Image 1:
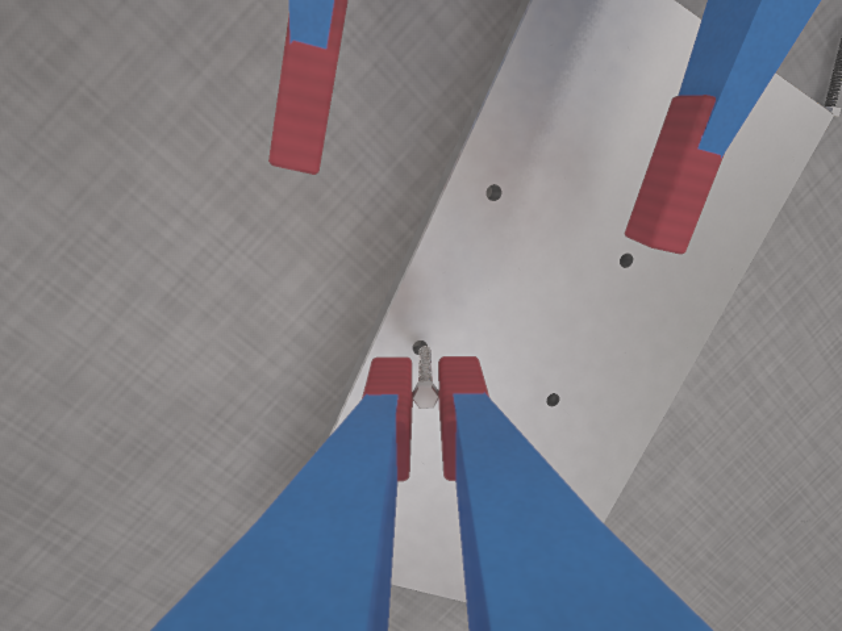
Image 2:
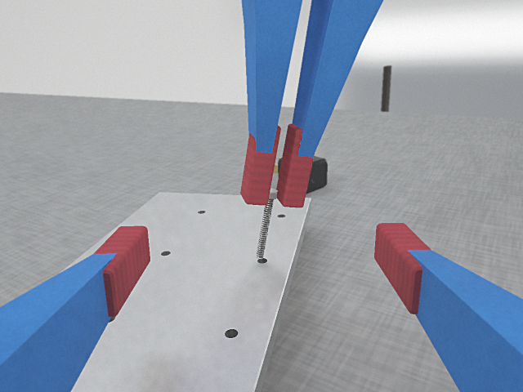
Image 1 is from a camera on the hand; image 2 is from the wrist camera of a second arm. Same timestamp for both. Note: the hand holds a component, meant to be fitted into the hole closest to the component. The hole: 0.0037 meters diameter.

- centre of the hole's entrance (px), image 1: (420,347)
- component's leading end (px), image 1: (425,351)
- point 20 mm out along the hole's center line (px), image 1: (441,379)
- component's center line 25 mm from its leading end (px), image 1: (425,394)
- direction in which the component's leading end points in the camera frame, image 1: [0.00, -0.27, 0.96]
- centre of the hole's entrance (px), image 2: (262,260)
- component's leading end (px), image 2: (259,257)
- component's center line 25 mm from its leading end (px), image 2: (270,193)
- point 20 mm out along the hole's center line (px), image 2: (259,211)
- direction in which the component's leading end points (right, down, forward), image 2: [-0.16, 0.93, 0.32]
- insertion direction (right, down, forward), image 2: [0.05, 0.93, 0.37]
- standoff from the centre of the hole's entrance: 1.4 mm
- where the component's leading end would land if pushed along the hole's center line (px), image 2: (259,260)
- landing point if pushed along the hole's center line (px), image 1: (423,349)

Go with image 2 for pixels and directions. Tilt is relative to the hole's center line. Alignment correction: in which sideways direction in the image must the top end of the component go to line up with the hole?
Left

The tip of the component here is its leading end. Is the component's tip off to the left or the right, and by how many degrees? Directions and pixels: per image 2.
The left, 12.2°

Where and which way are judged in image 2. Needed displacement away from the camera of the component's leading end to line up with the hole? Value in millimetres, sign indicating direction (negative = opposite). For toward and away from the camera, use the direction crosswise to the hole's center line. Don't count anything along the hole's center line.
-0.3

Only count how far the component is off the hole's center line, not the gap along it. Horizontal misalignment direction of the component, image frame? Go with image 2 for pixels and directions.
left

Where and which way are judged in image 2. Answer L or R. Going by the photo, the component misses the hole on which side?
L

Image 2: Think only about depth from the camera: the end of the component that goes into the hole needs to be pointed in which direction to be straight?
Away from the camera

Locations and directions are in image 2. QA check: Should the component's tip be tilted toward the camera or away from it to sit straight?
The tip should be tilted 2.5° away from the camera.

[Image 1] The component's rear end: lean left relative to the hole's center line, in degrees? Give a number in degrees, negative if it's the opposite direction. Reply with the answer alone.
12.4

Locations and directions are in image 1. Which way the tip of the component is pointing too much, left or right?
It points too much to the right.
